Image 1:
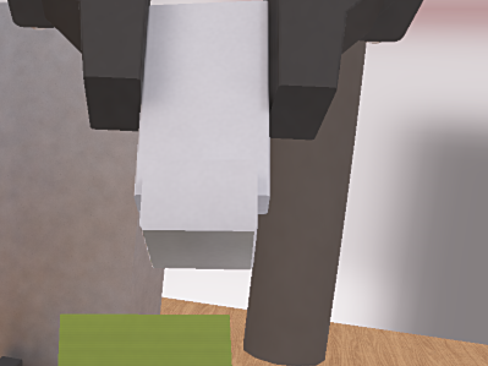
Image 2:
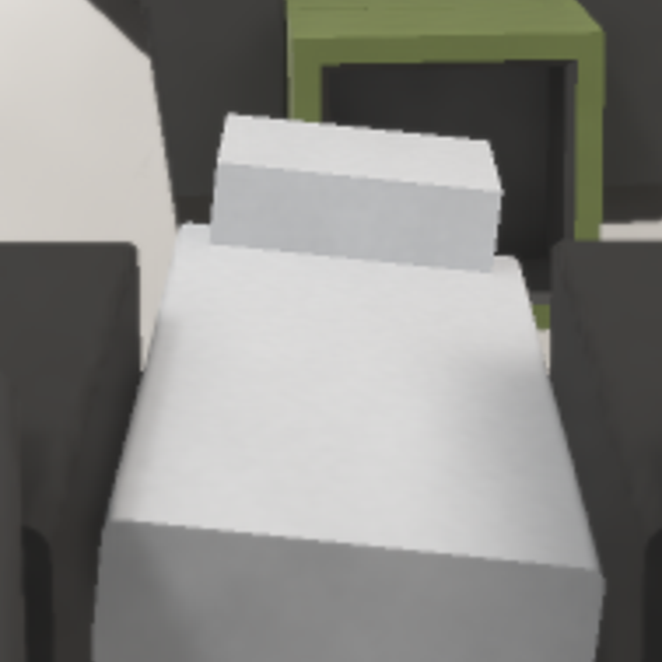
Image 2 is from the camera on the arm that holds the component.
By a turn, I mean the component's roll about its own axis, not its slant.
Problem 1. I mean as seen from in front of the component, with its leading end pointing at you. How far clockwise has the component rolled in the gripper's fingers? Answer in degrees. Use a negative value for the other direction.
-6

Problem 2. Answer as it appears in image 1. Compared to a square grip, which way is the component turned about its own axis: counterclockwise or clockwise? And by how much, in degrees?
6° counterclockwise

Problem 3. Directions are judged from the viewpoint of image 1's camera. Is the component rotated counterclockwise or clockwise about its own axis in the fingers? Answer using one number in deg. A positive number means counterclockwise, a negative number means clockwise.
6

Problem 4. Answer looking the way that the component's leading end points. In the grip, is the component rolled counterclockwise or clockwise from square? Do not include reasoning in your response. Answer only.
clockwise

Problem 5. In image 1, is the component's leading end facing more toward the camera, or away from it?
toward
